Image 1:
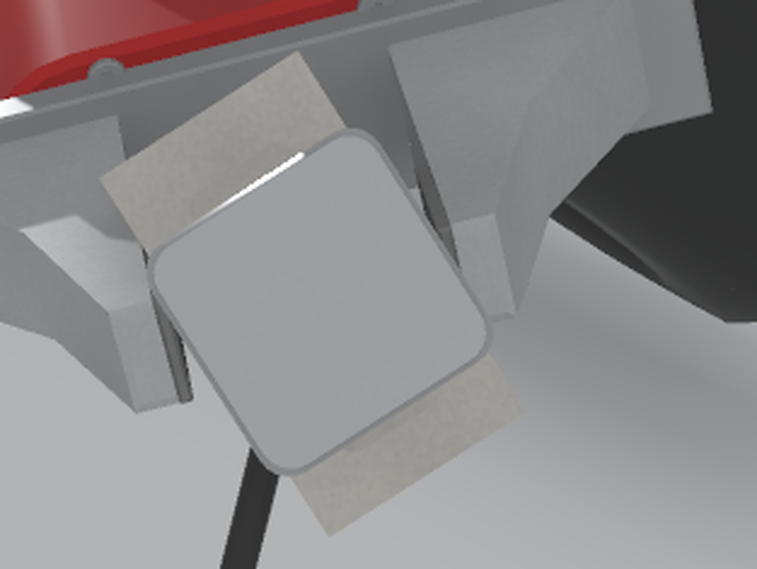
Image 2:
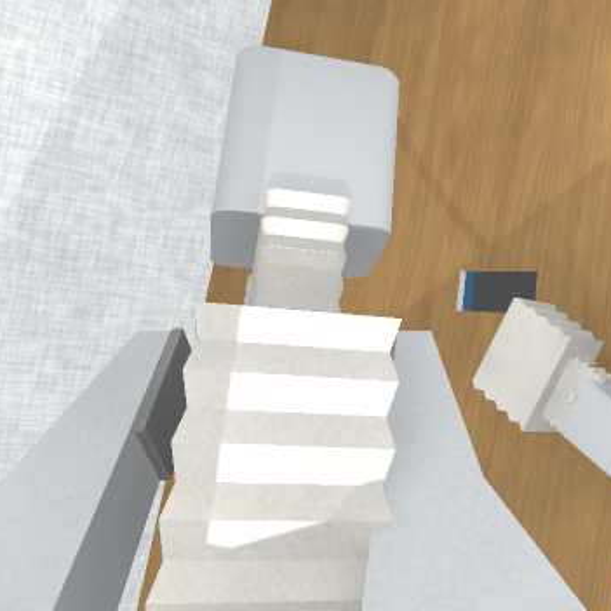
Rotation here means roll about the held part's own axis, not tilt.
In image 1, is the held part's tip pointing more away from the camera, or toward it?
toward
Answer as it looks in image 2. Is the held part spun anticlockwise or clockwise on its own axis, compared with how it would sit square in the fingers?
clockwise
